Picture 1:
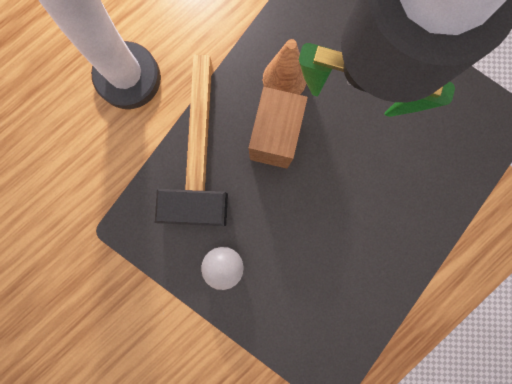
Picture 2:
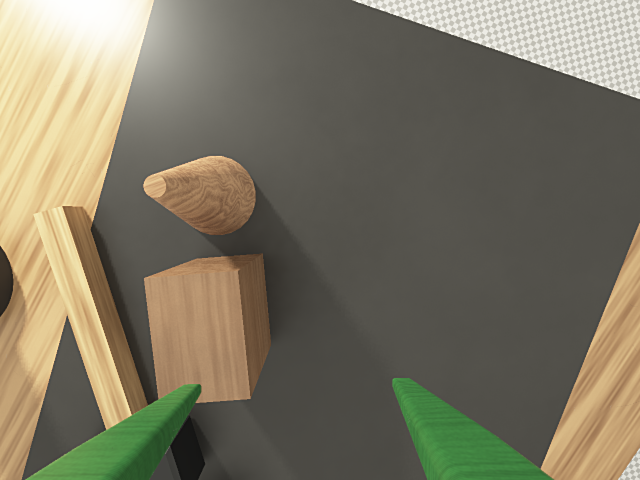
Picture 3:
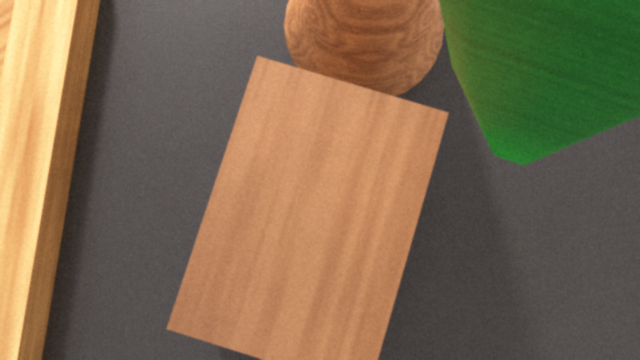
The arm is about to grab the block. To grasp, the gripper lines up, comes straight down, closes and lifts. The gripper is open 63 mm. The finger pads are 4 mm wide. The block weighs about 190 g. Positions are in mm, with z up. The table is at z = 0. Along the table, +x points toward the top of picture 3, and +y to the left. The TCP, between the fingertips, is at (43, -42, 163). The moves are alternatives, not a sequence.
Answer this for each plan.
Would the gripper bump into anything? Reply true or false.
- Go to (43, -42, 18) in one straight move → true
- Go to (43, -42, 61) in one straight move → true
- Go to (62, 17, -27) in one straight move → true
